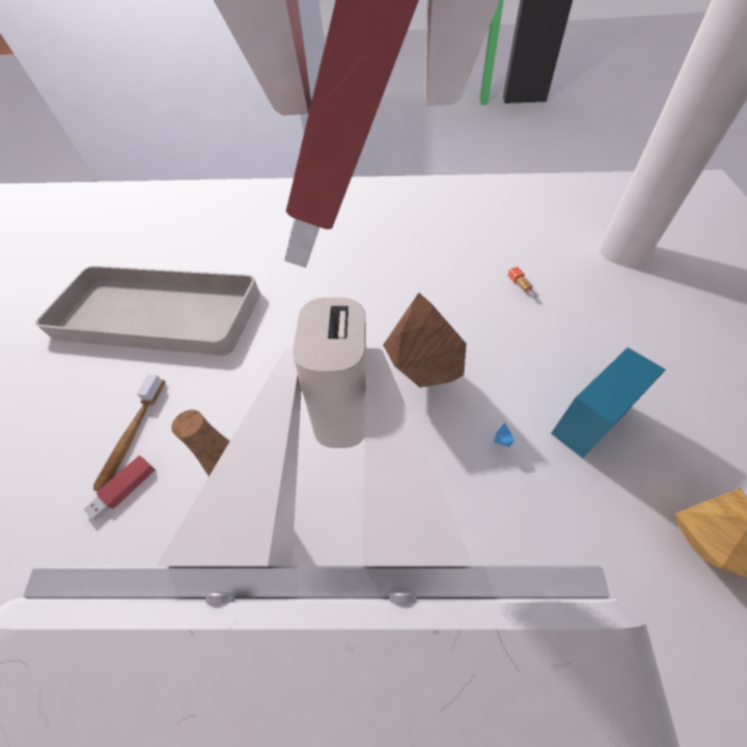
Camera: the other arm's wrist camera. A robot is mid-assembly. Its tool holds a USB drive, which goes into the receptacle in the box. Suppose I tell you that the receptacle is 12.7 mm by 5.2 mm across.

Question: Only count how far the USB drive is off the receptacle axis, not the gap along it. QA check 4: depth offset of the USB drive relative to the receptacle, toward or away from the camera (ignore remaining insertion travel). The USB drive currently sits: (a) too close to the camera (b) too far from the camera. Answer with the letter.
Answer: a

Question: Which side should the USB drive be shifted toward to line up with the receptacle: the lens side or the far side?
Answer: the far side

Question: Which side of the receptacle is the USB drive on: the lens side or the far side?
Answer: the lens side

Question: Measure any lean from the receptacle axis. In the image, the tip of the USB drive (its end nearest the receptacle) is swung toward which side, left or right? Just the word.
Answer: left

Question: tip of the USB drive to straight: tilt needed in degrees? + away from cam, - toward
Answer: -10°

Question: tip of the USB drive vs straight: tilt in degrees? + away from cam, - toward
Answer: +10°

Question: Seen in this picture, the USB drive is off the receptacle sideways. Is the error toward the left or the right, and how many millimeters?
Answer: Toward the left, 7 mm
